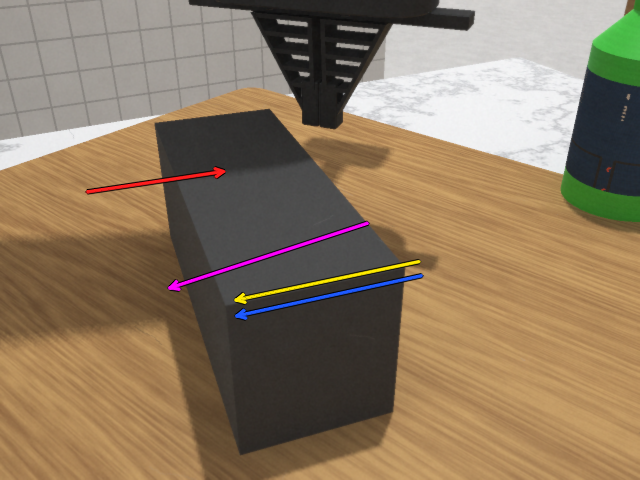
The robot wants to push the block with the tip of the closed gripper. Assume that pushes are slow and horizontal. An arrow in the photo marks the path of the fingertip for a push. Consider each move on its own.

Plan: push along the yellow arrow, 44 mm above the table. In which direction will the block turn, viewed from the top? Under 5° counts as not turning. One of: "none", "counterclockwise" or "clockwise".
clockwise

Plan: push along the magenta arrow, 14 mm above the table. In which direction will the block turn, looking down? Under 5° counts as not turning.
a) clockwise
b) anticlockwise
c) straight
b

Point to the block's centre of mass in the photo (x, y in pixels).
(257, 248)
